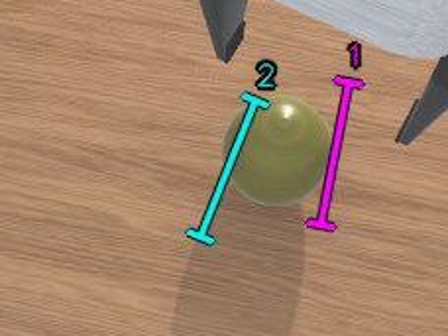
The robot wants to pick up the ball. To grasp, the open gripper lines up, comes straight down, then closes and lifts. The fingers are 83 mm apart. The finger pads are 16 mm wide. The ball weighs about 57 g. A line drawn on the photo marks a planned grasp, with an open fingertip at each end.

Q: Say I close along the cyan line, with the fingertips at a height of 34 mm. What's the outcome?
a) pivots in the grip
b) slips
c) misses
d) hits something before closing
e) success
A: d
